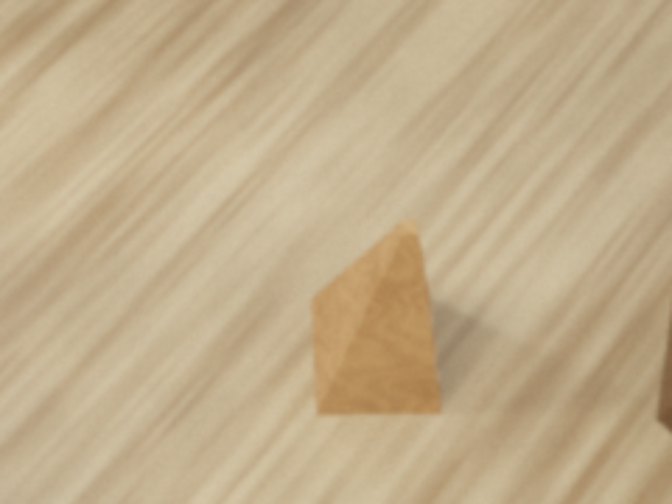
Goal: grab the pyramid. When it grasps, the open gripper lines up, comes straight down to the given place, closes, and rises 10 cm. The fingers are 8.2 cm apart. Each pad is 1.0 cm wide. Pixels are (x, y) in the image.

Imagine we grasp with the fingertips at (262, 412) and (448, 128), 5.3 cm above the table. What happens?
It slips out as the fingers close.
